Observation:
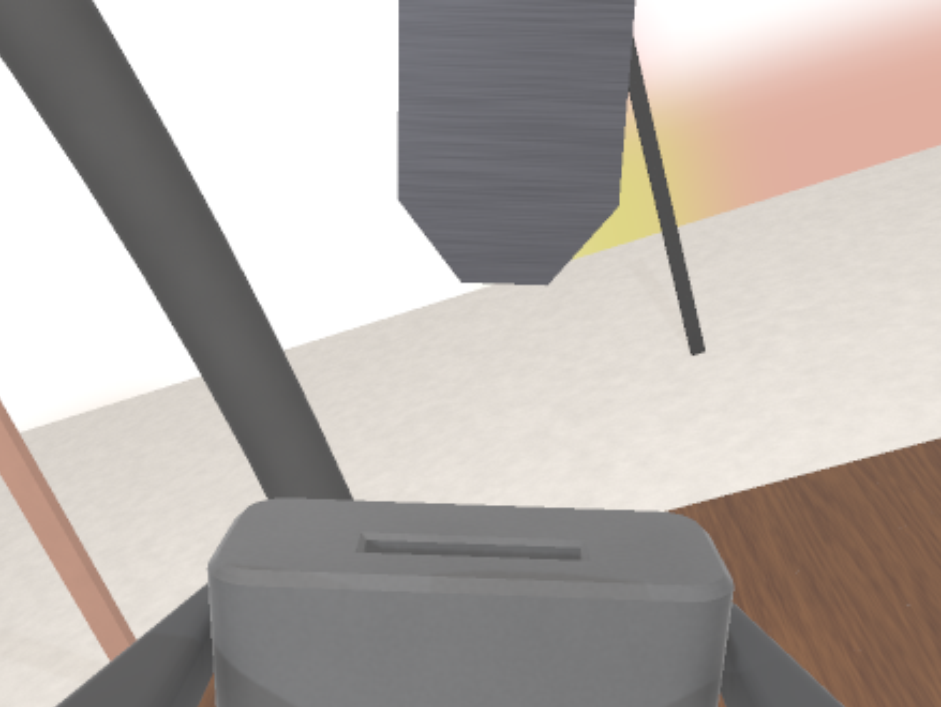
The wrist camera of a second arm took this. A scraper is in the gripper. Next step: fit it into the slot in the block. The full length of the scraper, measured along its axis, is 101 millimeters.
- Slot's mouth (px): (473, 546)
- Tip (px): (504, 283)
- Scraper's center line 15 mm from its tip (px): (511, 127)
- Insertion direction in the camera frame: [-0.03, 0.93, 0.36]
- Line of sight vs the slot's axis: 67.1 degrees
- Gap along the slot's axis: 29.5 mm
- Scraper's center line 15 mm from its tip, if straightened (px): (511, 127)
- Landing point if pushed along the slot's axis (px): (492, 548)
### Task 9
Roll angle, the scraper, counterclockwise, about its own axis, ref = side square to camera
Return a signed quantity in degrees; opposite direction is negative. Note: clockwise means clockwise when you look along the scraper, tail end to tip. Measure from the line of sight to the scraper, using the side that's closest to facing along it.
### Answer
1.3
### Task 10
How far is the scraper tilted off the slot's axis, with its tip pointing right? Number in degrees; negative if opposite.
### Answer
0.0
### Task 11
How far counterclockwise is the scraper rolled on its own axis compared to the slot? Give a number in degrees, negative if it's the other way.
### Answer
0.0
